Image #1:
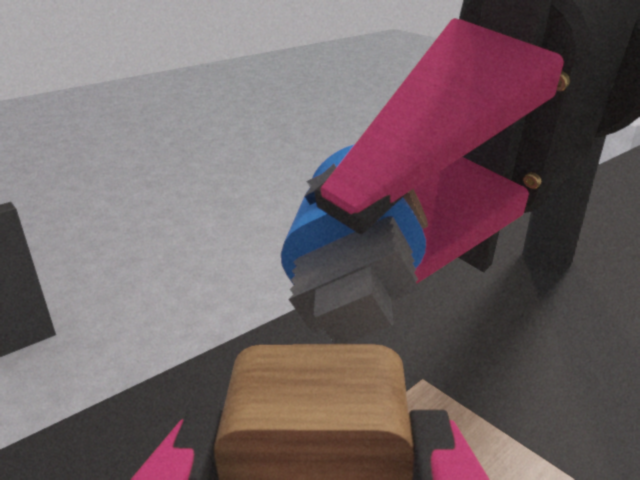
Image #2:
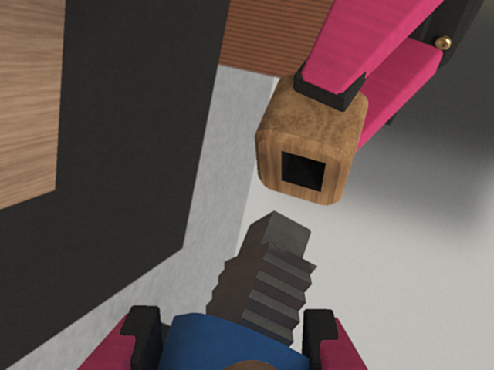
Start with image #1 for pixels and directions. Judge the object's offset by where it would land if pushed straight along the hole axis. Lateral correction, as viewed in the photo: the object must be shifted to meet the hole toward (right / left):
Left

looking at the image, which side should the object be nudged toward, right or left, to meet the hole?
left
